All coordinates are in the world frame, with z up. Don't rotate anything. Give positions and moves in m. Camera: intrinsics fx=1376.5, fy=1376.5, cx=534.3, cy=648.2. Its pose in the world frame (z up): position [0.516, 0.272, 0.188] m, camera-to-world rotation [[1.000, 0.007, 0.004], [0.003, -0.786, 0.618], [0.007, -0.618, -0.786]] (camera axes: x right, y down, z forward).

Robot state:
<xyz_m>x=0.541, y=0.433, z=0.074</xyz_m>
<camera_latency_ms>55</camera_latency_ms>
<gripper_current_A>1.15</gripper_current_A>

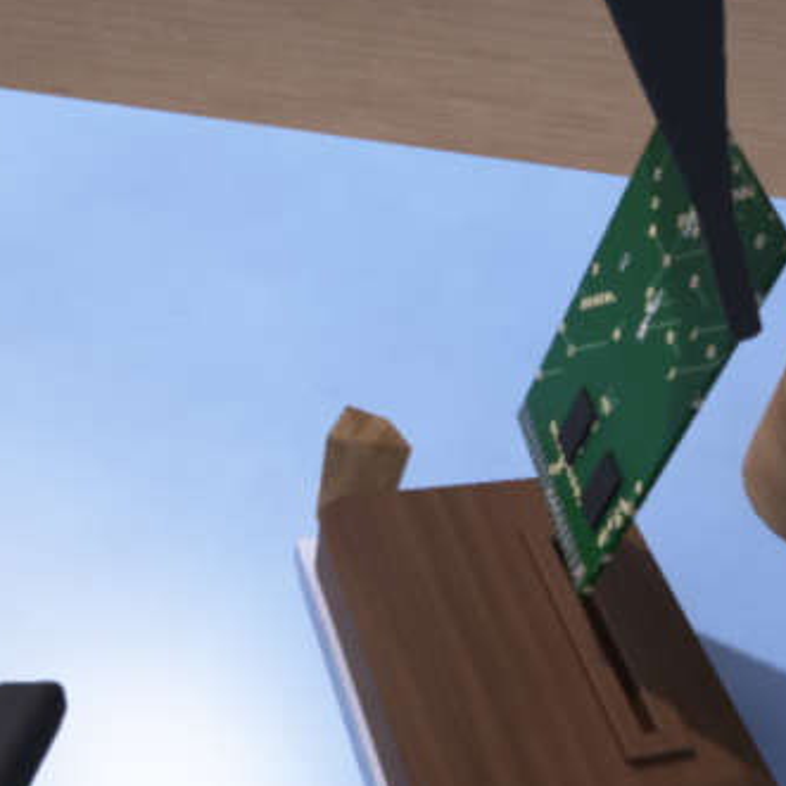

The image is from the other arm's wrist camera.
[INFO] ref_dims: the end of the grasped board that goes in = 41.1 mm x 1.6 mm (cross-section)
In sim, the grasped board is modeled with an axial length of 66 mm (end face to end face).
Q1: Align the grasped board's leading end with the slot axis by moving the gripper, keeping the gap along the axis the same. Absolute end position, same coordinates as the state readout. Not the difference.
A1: x=0.551, y=0.415, z=0.073
